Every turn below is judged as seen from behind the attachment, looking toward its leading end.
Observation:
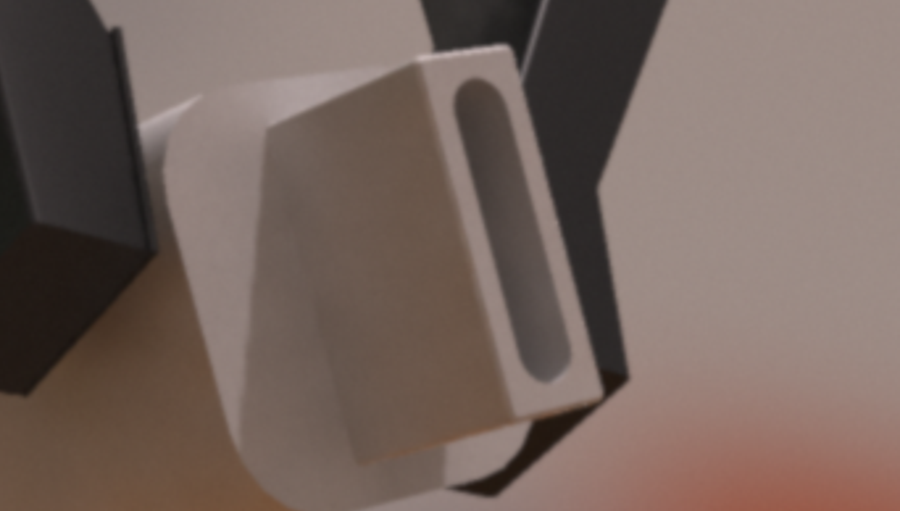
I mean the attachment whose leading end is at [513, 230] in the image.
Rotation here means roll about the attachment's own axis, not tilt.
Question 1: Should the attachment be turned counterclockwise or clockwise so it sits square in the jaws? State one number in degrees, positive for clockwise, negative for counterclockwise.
-22.1
